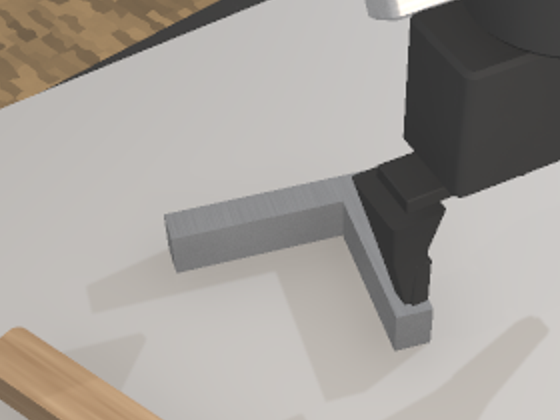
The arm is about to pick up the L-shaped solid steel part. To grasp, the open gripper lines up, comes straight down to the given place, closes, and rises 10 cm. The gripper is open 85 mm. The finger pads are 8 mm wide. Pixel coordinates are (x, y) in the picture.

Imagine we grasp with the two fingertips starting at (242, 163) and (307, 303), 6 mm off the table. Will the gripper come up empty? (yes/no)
no
